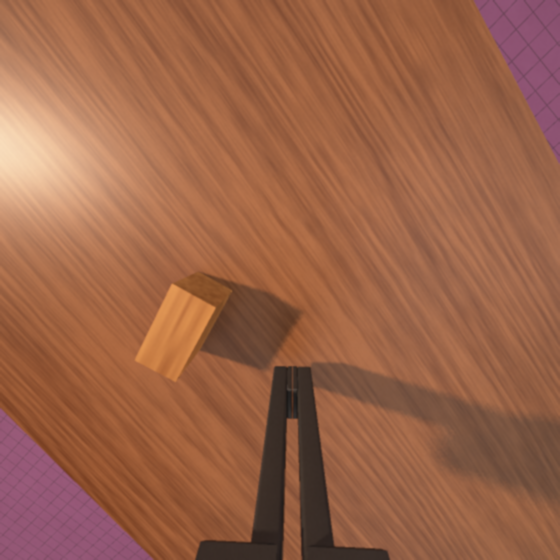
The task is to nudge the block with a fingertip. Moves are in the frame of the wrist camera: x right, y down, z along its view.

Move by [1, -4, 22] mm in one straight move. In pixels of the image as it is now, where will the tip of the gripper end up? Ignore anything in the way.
[292, 357]

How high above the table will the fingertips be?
-7 mm

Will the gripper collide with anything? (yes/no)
yes
